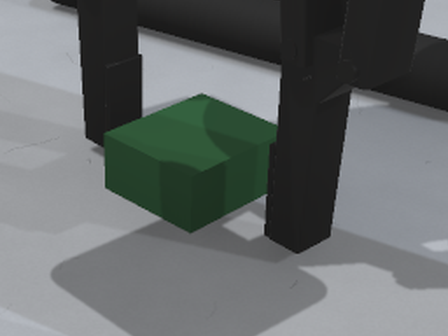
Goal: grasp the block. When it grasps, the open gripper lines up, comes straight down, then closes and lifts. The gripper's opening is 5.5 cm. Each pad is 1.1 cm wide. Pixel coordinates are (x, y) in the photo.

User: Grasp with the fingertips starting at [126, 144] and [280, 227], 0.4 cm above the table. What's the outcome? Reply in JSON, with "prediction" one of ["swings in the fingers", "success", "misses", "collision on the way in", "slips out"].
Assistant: {"prediction": "success"}
